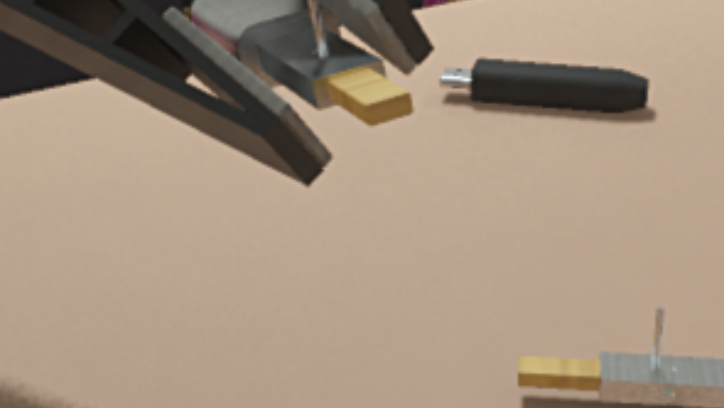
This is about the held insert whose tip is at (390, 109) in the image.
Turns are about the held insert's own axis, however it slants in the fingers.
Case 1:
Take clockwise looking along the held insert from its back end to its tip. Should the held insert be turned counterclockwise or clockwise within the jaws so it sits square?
clockwise

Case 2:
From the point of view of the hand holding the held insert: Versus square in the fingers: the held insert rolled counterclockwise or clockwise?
counterclockwise

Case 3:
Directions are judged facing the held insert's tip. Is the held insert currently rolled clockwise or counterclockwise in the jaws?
clockwise

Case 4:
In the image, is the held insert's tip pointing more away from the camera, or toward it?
toward
